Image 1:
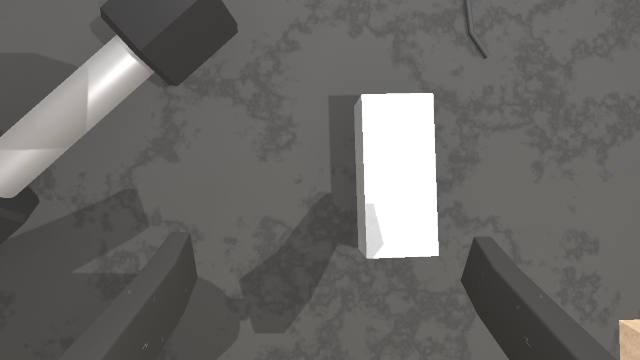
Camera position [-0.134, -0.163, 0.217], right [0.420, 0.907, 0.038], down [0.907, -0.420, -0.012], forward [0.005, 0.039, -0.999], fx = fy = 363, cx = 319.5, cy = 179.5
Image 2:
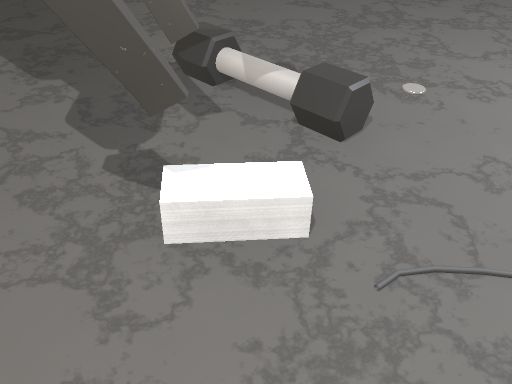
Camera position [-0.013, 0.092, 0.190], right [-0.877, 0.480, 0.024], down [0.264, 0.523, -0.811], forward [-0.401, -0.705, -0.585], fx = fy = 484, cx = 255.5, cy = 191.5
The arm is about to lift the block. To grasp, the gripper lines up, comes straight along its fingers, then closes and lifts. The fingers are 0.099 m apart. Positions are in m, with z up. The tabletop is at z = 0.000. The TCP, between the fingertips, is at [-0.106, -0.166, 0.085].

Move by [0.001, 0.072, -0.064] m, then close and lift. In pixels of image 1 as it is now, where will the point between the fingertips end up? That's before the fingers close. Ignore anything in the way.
[443, 179]

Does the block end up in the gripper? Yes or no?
Yes

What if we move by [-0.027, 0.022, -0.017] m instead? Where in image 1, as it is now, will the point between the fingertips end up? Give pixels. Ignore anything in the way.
[350, 168]

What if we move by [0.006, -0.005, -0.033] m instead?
[322, 260]
